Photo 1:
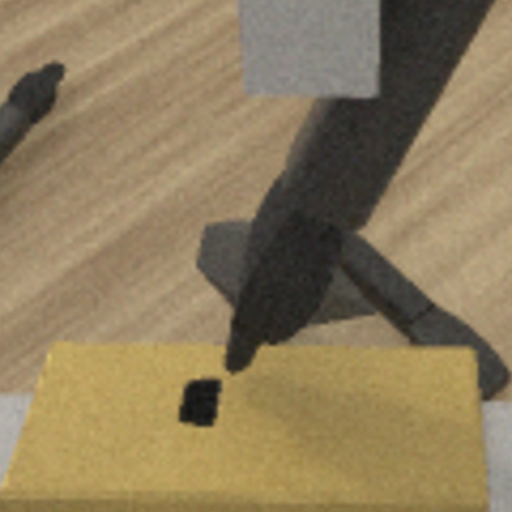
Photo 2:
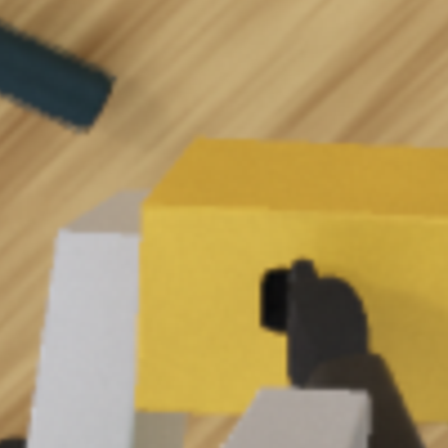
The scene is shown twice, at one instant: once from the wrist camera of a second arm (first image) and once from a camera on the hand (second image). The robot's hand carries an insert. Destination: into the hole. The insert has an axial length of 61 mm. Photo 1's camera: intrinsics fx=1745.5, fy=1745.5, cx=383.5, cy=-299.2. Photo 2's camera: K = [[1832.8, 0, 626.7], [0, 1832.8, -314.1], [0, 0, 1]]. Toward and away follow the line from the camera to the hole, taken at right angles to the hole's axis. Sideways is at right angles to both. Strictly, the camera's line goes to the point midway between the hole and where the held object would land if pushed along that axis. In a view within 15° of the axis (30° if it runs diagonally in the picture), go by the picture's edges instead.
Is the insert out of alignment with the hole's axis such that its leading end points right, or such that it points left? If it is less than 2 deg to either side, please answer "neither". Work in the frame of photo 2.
left

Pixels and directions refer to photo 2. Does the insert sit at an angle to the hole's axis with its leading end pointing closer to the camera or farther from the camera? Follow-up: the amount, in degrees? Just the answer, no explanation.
closer, 2 deg

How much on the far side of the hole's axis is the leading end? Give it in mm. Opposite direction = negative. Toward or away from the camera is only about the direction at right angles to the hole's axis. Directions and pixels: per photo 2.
-4

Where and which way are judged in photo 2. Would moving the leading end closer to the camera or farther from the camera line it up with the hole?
farther

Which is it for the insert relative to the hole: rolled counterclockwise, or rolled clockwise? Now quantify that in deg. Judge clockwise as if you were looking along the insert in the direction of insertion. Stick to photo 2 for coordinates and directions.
0 deg
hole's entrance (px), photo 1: [200, 401]
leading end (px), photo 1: [230, 357]
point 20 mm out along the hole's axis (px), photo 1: [198, 139]
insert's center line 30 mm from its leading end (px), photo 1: [402, 50]
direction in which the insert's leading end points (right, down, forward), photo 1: [-0.41, 0.83, 0.38]
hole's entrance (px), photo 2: [275, 300]
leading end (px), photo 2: [295, 273]
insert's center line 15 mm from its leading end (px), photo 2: [339, 377]
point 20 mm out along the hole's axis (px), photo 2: [224, 398]
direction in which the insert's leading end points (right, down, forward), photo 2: [-0.39, -0.28, 0.88]
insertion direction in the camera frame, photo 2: [0.00, -0.04, 1.00]
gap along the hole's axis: 2 mm
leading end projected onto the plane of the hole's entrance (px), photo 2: [298, 266]
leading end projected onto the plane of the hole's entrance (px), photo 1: [231, 377]

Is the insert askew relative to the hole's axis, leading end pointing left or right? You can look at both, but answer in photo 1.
left

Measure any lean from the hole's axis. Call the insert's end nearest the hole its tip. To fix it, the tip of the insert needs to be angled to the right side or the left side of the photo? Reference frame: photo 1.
It needs to be angled to the right side.

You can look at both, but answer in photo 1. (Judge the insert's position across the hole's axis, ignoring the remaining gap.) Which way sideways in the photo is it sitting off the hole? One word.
right

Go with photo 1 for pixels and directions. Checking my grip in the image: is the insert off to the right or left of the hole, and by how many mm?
Right, 2 mm
